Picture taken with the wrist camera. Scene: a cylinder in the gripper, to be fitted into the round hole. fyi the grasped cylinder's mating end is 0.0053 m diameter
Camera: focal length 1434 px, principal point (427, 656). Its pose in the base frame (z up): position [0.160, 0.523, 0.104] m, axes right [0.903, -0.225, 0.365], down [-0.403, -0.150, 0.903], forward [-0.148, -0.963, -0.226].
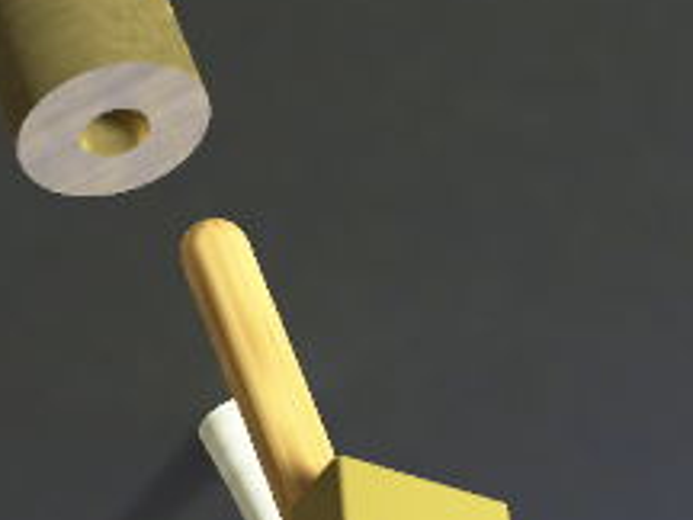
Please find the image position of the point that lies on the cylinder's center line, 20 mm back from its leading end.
(296, 457)

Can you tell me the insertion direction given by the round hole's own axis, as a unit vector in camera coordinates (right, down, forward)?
[-0.37, -0.90, 0.23]

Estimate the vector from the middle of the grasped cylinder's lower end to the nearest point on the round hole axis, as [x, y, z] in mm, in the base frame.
[-4.0, -0.8, 0.0]

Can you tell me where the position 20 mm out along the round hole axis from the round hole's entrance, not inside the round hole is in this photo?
(199, 352)

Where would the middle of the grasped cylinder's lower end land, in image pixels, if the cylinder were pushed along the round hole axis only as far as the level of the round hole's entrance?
(156, 104)

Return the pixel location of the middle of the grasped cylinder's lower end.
(204, 226)

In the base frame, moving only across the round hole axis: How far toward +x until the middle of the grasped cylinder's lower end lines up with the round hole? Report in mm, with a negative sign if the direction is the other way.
-4

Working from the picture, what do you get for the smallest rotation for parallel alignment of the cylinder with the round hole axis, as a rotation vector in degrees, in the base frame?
[0, 0, 0]

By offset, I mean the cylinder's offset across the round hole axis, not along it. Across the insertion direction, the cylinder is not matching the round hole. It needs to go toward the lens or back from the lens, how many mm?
Back from the lens, 2 mm.

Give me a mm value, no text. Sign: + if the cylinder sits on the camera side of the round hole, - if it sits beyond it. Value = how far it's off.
2

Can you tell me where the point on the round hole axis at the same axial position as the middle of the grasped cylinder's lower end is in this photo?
(162, 254)

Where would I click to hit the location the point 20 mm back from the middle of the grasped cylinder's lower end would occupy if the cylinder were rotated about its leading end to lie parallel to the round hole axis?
(296, 457)
